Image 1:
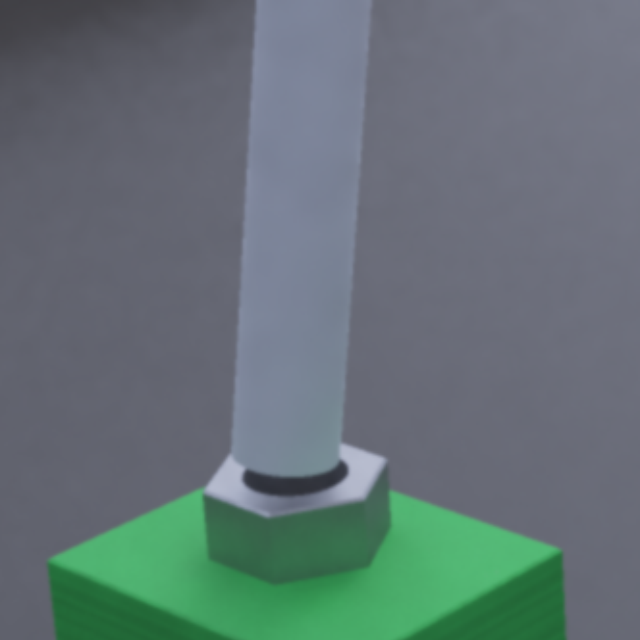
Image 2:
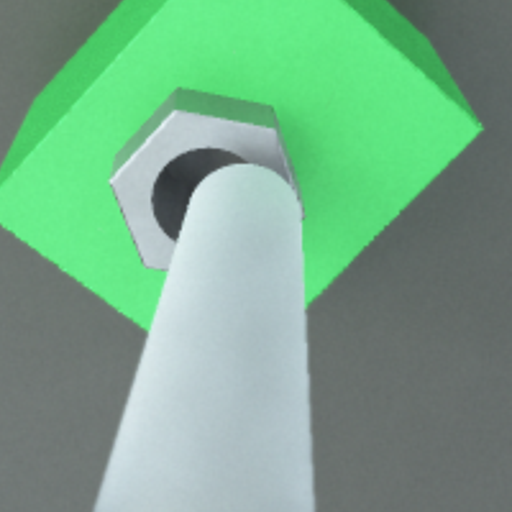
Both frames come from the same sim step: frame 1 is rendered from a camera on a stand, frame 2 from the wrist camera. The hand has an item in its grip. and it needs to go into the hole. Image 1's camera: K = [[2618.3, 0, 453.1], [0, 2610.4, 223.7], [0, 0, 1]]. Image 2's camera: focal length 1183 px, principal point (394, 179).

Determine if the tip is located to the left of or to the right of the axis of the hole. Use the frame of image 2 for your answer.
right
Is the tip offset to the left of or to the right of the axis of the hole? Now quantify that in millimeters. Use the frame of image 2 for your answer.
right, 4.7 mm
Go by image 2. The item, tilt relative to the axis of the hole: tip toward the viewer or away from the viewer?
away
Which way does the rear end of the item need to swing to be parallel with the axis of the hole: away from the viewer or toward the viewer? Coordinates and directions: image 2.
away
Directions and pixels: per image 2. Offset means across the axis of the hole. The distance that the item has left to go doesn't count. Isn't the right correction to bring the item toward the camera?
Yes
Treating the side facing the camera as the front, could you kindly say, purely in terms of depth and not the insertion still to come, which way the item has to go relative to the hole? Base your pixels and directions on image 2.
Toward the front
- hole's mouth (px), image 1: (295, 473)
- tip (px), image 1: (285, 456)
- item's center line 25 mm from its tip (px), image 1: (296, 280)
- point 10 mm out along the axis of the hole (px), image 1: (290, 406)
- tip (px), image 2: (244, 218)
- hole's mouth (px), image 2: (208, 200)
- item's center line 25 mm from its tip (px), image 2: (236, 281)
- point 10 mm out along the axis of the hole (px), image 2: (207, 230)
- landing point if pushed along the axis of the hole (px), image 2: (243, 204)
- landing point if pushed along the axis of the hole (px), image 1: (288, 488)
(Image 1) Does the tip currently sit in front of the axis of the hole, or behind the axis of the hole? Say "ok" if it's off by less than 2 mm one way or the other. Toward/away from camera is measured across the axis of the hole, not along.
in front
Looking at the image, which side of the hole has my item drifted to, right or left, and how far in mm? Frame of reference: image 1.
Left, 1.1 mm
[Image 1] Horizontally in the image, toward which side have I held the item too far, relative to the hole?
The left.
